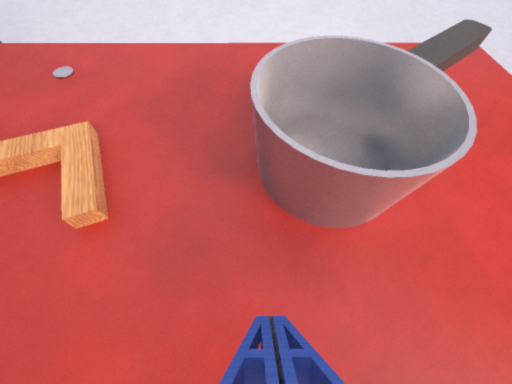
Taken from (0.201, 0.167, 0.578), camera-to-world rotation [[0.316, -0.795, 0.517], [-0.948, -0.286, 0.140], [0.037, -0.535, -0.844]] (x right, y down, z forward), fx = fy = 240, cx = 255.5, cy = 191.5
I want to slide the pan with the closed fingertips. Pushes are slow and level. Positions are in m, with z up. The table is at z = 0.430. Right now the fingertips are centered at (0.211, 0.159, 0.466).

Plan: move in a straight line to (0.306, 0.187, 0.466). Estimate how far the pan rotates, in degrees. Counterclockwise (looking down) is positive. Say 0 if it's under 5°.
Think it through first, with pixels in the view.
The push goes from (270, 323) to (272, 145).
In the view, it goes mostly up.
The center of mass is at (341, 137). Projected to the push's height, it's at (345, 128).
The push's line passes left of the center of mass.
Pushing up, left of the center of mass, turns it clockwise.
Answer: -16

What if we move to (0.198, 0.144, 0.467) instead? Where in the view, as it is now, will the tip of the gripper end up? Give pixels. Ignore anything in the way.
(301, 376)

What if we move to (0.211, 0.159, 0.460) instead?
(269, 324)
